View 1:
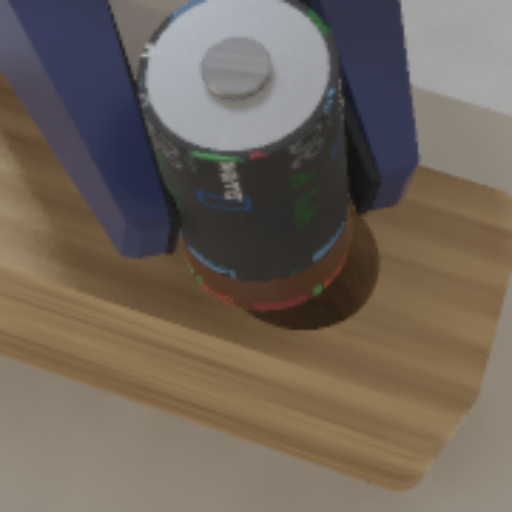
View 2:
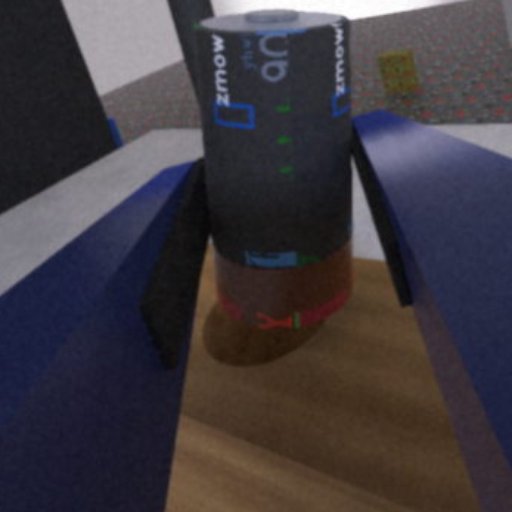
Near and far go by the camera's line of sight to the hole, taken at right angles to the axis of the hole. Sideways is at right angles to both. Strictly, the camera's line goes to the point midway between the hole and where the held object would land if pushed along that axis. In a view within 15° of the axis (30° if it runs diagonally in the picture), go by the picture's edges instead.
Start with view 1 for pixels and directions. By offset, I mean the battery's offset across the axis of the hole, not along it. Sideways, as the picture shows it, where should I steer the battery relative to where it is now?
Further right
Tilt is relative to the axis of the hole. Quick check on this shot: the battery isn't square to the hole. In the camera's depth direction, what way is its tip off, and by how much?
Away from the camera, 7°
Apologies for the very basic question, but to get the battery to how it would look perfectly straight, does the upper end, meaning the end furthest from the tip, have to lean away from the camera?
Yes
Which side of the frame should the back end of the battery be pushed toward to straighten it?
Right
